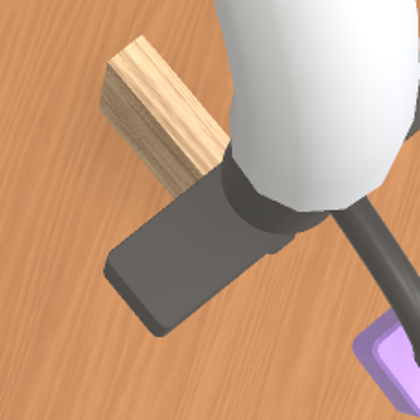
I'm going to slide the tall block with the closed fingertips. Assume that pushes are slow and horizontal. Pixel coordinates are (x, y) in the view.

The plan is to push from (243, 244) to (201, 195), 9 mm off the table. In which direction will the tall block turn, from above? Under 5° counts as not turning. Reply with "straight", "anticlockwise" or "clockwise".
straight
